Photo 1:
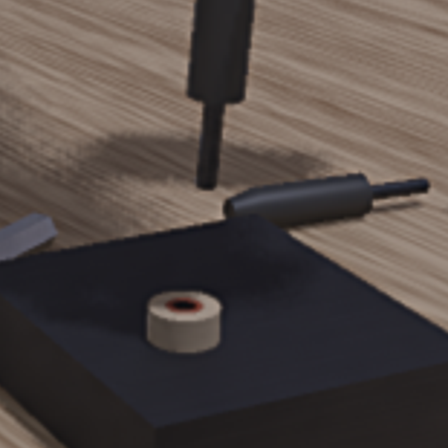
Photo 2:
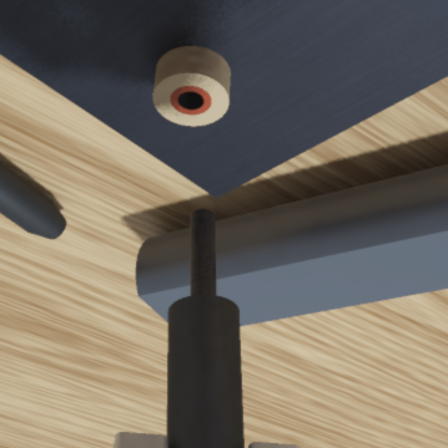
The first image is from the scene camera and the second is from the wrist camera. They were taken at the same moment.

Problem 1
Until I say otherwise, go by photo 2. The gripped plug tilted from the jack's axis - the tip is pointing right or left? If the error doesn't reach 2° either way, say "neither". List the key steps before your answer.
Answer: Tip at (202, 213)
30 mm back along its center line: (204, 386)
If it were straight, that would be at (189, 385)
The difference has a component of 15.2 px right
At about 7.04 px/mm, that's 15.2 / 7.04 = 2.2 mm
Its rear end leans asin(2.2 / 30) = 4° that way, so its tip points left
Answer: Left
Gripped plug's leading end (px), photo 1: (205, 188)
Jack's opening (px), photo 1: (184, 305)
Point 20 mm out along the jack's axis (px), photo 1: (186, 206)
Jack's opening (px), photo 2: (190, 100)
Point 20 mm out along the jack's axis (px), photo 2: (182, 191)
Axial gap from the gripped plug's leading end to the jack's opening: 23.9 mm
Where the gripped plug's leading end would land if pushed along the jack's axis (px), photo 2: (210, 102)
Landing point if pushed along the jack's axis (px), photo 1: (202, 308)
